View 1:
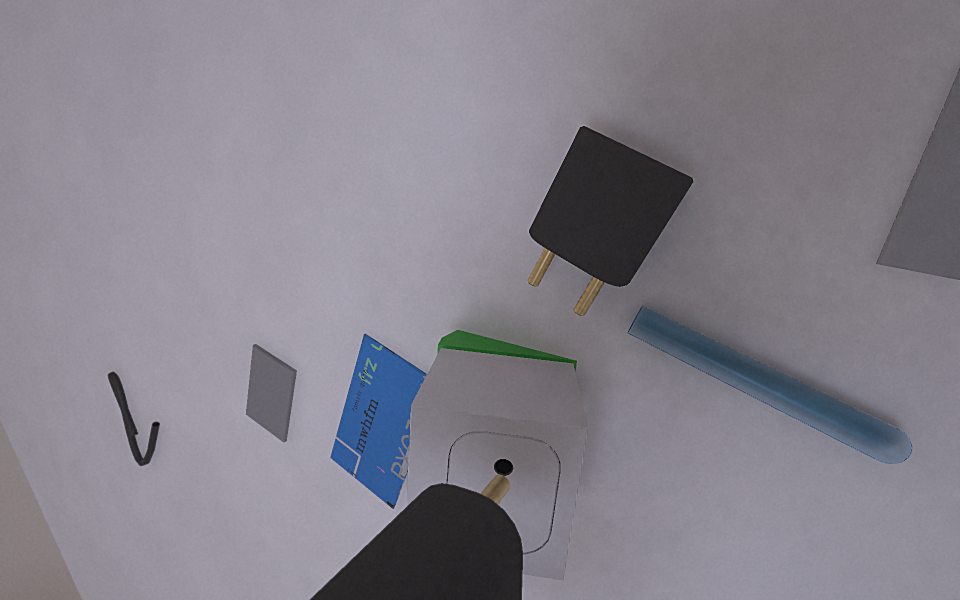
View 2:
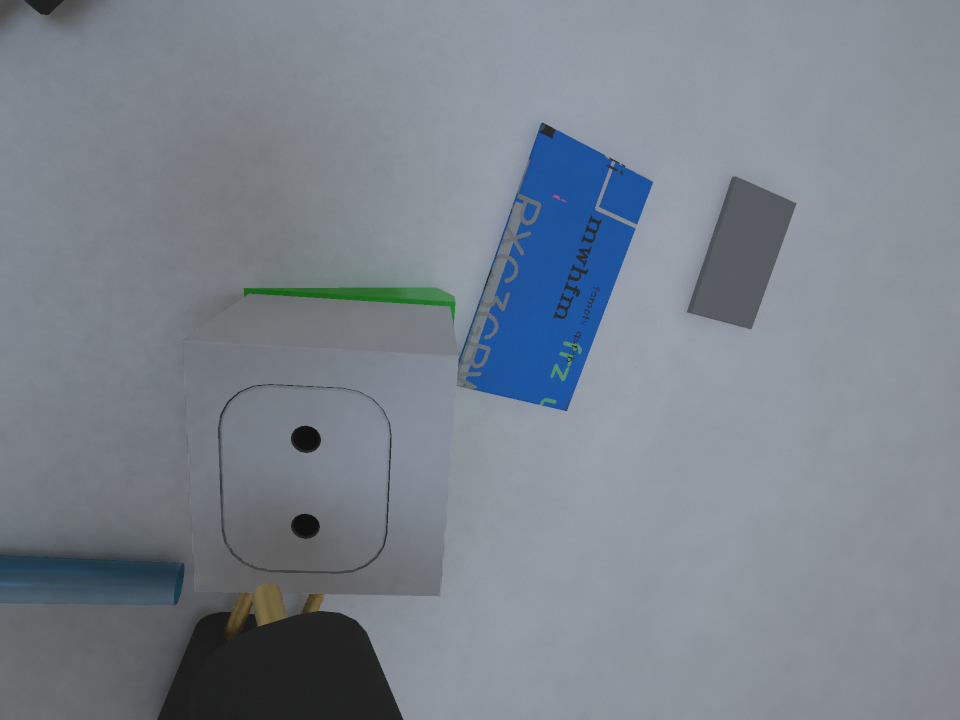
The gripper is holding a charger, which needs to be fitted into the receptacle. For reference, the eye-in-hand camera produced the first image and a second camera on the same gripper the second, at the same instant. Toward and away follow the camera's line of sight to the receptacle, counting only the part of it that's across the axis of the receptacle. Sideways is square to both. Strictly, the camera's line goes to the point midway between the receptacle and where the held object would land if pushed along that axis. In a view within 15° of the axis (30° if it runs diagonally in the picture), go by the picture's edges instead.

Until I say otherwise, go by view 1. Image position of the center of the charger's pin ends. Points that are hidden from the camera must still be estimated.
[501, 519]

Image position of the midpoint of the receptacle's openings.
[500, 494]

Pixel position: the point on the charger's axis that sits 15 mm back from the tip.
[471, 563]

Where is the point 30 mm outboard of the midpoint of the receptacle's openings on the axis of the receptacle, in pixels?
[492, 580]

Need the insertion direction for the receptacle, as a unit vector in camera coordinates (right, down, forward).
[0.10, -0.26, 0.96]

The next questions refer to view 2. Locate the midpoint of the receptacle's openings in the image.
[305, 483]

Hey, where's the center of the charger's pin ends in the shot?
[272, 639]

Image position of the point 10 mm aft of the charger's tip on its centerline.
[282, 685]

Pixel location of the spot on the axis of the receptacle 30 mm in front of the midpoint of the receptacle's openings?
[270, 576]

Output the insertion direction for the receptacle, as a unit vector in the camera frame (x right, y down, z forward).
[-0.08, -0.28, 0.96]

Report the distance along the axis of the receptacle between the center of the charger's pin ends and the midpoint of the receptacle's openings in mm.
26.6 mm

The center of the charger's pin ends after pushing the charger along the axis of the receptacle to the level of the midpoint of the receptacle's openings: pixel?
[302, 547]

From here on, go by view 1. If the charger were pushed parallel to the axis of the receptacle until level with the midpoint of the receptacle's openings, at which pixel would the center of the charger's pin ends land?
[507, 452]

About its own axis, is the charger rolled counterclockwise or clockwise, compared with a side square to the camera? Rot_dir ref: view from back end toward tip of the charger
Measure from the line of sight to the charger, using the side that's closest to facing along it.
counterclockwise

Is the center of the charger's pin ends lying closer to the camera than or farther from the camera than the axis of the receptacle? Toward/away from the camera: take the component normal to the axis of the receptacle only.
closer

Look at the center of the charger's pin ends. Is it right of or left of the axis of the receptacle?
right

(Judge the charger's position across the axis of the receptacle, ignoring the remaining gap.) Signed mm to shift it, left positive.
0.9 mm

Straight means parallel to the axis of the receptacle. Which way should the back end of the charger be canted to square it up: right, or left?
It should be canted right.

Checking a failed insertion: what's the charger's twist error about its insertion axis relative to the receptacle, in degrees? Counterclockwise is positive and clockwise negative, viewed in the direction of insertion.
5°

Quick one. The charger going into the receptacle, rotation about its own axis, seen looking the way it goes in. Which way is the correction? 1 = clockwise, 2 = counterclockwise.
1

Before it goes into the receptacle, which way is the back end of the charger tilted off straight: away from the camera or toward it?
The back end is tilted 2° toward the camera.

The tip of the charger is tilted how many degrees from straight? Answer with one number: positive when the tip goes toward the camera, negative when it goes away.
-2°

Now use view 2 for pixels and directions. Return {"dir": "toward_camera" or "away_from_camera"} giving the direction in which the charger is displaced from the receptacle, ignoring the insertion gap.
{"dir": "away_from_camera"}
